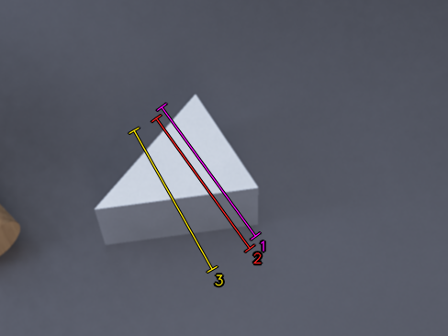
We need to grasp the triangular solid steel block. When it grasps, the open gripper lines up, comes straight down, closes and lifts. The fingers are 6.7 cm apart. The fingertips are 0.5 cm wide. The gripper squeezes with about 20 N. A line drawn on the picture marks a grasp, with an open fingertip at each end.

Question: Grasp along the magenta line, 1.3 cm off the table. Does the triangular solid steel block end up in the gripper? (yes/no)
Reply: yes
